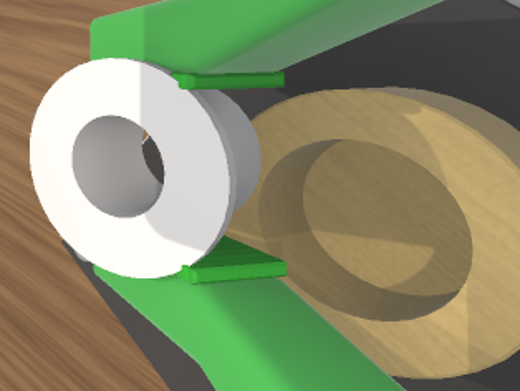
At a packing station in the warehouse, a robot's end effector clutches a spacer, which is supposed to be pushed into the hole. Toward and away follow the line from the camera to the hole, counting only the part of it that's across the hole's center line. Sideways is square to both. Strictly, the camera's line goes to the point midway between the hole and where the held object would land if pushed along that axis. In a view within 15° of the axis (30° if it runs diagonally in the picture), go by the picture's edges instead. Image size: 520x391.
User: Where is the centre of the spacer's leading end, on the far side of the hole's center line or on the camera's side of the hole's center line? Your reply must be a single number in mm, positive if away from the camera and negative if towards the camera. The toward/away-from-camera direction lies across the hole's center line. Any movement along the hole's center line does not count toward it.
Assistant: 17.9

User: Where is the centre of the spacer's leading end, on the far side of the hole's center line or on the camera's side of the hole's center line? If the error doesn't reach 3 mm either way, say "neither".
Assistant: Far side

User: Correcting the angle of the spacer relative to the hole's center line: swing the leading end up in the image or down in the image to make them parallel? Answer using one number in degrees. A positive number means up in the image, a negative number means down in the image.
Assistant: -3

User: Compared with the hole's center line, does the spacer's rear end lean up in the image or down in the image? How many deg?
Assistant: Down, 3°

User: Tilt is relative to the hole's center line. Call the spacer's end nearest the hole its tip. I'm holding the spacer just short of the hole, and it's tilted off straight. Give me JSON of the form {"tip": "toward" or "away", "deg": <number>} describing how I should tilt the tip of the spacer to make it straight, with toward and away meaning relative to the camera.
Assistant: {"tip": "toward", "deg": 2}

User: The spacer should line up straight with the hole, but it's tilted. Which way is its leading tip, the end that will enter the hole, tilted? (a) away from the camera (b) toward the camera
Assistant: a
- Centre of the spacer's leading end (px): (183, 150)
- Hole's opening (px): (352, 227)
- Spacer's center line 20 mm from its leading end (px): (114, 166)
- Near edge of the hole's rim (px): (462, 210)
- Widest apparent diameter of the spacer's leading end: 150 px
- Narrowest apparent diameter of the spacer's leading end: 131 px

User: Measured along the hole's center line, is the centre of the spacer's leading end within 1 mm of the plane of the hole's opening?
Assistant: Yes
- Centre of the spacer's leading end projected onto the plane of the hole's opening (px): (186, 149)
